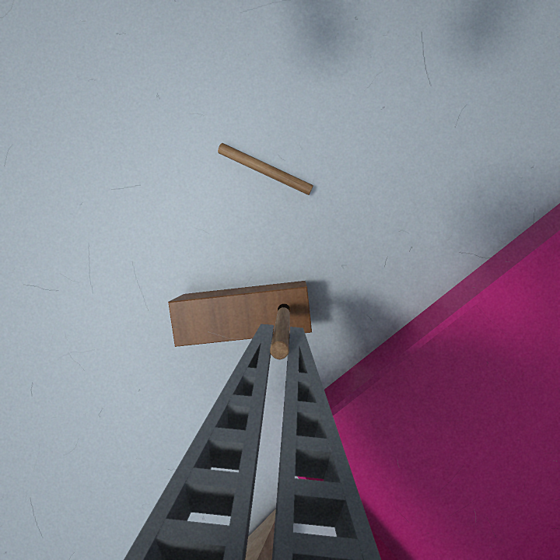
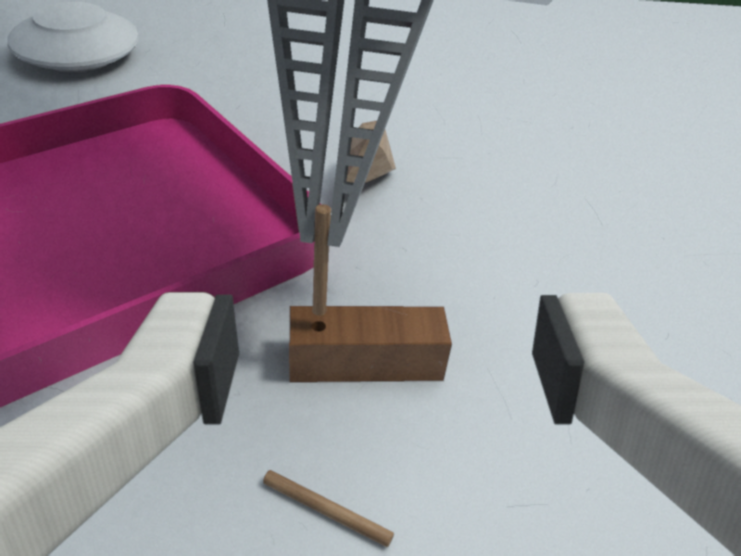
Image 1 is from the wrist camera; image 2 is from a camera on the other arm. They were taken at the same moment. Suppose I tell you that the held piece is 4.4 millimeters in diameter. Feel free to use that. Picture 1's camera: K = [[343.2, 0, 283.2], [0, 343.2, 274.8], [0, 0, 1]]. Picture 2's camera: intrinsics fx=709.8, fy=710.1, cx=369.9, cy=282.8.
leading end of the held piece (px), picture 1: (283, 313)
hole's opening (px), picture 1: (283, 309)
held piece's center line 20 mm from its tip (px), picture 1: (281, 328)
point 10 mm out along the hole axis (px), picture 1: (283, 315)
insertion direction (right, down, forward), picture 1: [0.02, -0.10, 0.99]
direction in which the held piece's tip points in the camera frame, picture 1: [0.02, -0.10, 0.99]
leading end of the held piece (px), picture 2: (319, 311)
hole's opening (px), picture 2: (318, 326)
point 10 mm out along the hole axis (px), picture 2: (319, 304)
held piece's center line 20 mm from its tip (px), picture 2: (321, 263)
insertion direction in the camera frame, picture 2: [-0.08, 0.73, 0.68]
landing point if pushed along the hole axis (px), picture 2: (318, 326)
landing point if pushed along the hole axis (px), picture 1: (284, 309)
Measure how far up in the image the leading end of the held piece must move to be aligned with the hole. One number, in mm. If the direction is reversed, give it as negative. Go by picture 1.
-0.2
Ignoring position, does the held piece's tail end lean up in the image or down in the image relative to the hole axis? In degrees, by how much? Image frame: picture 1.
0 degrees
